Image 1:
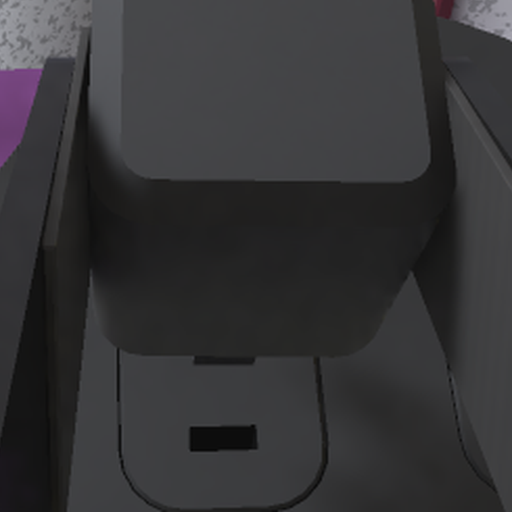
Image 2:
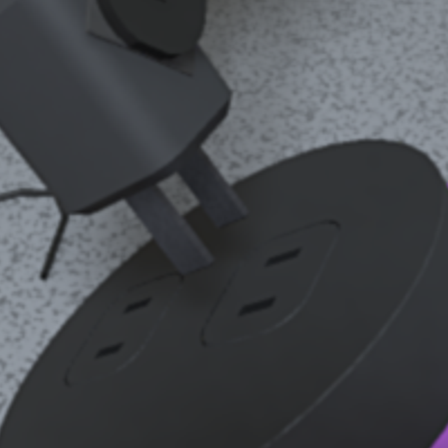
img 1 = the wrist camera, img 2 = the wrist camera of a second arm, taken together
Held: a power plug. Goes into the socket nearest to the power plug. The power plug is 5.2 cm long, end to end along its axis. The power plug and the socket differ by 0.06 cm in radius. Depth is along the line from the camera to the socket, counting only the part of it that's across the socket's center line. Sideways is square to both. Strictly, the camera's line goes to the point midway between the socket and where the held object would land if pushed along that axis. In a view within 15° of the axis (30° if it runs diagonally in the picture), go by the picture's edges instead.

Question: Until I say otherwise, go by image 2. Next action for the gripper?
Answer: Swing the power plug's rear end 3° to the near side, pivoting on its tip. Shift the power plug 3.1 mm right and 3.5 mm to the far side. Then slide it straight in.
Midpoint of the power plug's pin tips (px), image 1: (221,300)
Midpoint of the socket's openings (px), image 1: (219,381)
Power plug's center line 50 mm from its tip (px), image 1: (269,75)
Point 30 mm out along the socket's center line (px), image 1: (232,276)
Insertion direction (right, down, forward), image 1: [0.00, 0.57, 0.82]
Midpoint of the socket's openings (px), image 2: (270,281)
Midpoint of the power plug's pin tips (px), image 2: (217,244)
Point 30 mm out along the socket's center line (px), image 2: (164,143)
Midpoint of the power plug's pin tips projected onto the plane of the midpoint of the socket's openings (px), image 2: (260,299)
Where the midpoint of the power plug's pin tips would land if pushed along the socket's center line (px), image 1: (216,341)

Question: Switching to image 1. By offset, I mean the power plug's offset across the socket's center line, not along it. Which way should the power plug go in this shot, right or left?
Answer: It should go right.

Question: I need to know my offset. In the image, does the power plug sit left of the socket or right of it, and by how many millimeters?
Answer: Left of it, 0.8 mm
